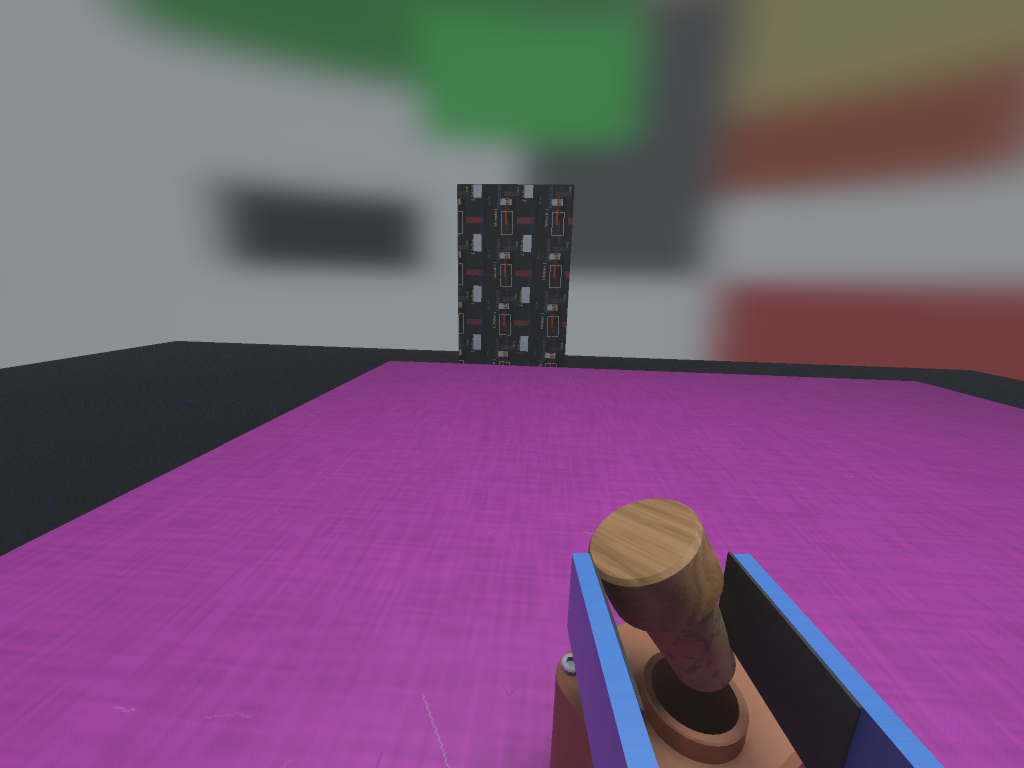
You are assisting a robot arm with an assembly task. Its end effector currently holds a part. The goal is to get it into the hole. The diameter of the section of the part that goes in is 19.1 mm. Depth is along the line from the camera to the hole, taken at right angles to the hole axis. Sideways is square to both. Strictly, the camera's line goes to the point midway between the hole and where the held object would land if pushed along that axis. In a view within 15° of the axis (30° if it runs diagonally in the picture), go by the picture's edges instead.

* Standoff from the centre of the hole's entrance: 5.1 mm
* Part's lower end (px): (703, 660)
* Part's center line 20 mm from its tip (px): (674, 602)
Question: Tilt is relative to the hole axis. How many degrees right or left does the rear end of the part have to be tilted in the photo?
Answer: 24.0° right.
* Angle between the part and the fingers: 90.1°
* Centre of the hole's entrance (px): (693, 691)
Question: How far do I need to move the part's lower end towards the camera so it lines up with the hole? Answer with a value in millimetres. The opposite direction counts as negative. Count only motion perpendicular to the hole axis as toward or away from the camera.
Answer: 5.0
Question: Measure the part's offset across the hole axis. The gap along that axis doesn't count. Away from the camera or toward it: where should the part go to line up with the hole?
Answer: Toward it
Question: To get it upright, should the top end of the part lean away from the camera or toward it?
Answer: away
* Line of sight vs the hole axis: 43.3°
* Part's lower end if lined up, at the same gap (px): (696, 674)
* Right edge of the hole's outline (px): (739, 713)
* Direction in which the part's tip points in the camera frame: [0.46, 0.86, 0.23]
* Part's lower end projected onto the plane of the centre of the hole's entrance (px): (700, 676)
